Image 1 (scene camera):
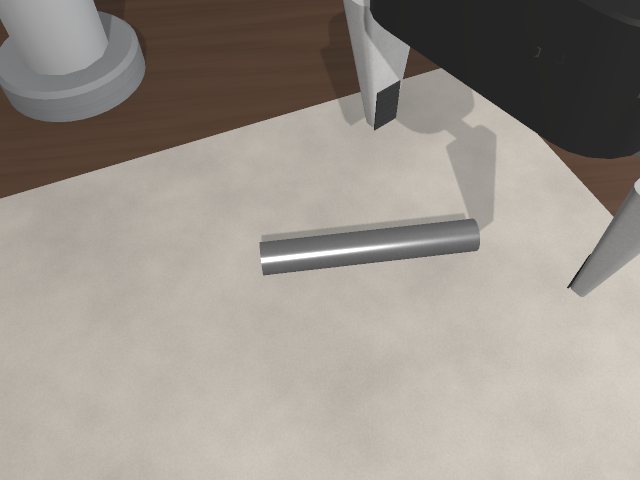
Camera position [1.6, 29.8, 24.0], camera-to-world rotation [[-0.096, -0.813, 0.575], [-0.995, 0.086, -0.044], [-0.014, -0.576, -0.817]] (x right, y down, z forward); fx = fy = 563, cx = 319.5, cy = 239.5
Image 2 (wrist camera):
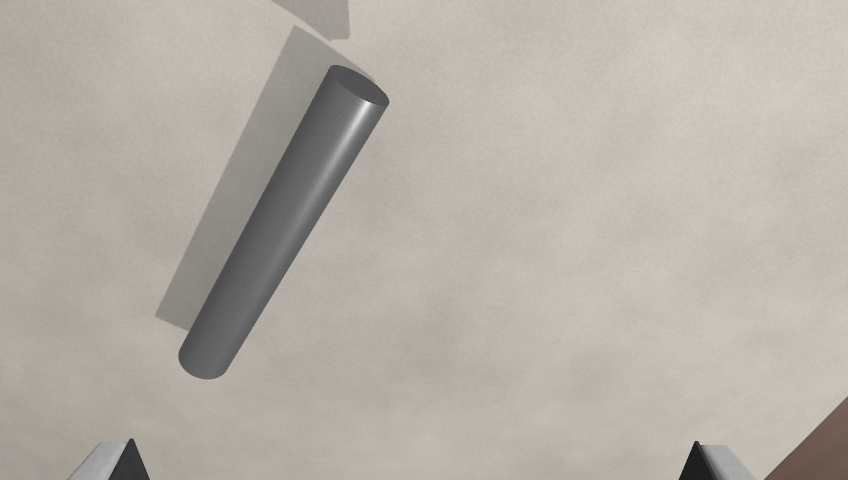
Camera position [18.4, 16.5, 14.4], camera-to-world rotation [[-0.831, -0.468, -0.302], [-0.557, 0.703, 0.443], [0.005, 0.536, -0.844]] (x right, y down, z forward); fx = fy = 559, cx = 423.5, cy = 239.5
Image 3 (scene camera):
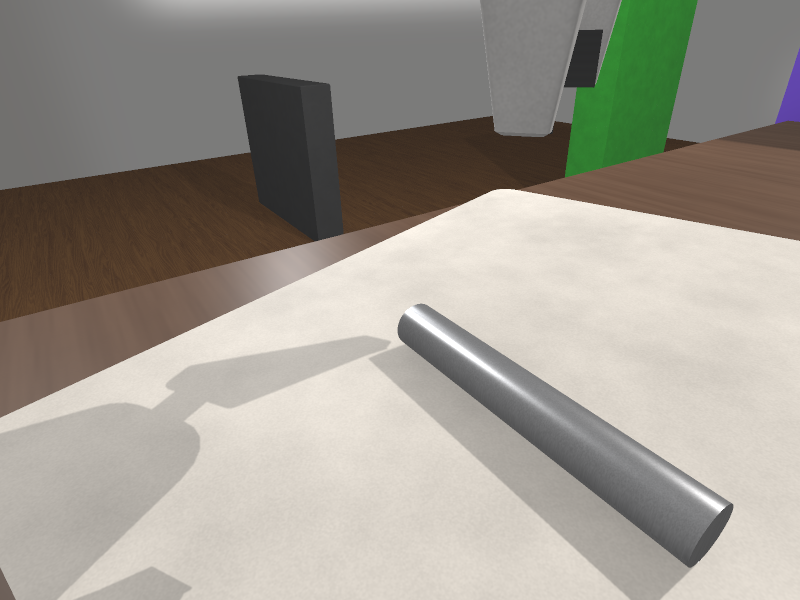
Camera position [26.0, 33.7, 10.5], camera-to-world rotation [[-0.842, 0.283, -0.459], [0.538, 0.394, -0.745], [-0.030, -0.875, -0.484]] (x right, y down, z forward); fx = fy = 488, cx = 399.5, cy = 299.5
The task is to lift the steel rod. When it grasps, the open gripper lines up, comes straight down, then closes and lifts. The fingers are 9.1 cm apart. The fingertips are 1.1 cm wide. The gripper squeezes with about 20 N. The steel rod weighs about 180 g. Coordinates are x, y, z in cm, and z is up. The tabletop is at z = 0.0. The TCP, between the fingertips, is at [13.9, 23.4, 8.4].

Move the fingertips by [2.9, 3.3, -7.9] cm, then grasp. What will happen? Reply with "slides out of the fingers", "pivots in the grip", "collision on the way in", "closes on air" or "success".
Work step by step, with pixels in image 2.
Open fingertips: [120, 252] and [427, 255]
Their height above the table: 0.6 cm
Way in: clear.
The fingers overlap it by 1.1 cm from their tips.
Width at the pads: 2.5 cm
Once gripped, the pads press on it head-on.
Weight: about 180 g
Center of mass: [270, 242], 0.6 cm horizontally from the middle of where it's gripped
The pads can hold that.
Answer: success

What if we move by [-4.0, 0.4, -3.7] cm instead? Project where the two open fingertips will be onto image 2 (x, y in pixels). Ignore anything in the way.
[358, 395] and [725, 397]

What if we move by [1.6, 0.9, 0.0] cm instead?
[29, 457] and [576, 459]
